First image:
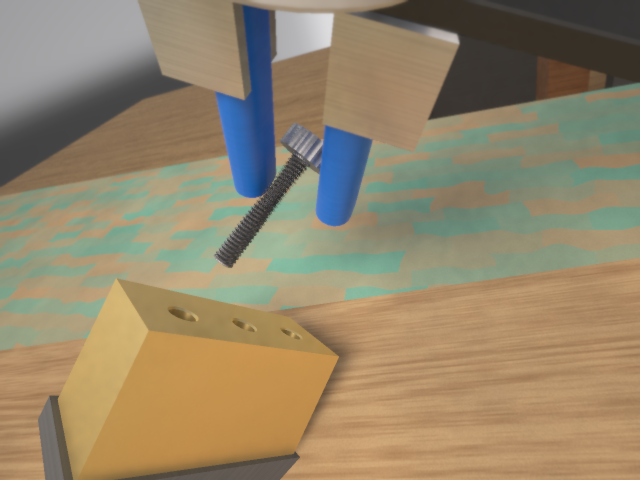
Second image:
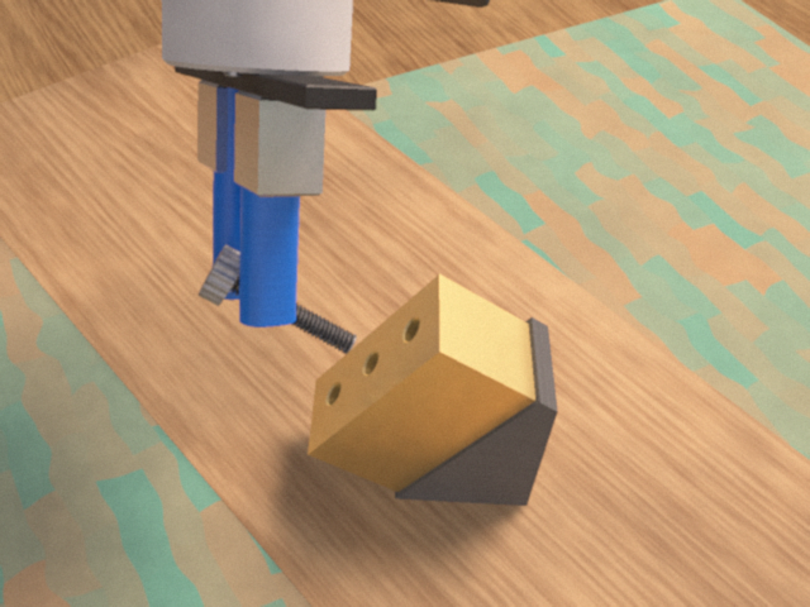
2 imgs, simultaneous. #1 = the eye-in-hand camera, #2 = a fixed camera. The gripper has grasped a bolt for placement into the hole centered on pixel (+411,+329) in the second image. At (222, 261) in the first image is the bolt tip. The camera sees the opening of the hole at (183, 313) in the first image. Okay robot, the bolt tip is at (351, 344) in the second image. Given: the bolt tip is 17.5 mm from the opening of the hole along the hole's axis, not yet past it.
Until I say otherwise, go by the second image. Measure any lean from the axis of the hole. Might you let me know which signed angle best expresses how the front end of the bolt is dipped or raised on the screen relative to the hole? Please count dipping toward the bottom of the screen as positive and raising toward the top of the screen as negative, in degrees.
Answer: +2°

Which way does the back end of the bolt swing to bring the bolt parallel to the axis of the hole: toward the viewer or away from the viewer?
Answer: Toward

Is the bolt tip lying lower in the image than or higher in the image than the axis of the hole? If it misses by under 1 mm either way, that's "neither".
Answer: Lower

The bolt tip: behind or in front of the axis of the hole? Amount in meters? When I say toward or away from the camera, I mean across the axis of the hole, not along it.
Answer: Behind, 0.0008 m

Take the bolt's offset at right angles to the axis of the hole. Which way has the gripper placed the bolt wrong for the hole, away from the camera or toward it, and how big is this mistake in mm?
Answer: Away from the camera, 0.8 mm.
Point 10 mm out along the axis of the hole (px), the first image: (197, 284)
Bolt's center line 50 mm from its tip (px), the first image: (309, 148)
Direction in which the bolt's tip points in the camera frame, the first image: [-0.61, 0.79, 0.02]
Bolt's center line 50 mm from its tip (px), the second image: (220, 274)
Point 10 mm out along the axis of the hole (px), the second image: (388, 318)
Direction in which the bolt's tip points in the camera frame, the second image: [0.85, 0.48, 0.23]
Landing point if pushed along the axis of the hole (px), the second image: (392, 364)
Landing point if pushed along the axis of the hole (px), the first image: (200, 307)
